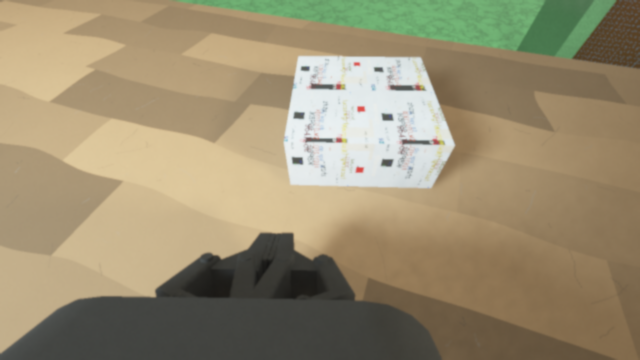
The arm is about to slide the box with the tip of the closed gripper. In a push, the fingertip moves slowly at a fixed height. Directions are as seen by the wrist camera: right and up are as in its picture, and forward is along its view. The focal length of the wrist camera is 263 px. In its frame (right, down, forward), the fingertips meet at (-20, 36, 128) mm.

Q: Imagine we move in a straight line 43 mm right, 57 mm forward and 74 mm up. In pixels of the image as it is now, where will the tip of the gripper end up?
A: (352, 125)

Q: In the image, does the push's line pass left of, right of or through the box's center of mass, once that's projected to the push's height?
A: Through it

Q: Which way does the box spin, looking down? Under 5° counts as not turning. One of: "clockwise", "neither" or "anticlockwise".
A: neither
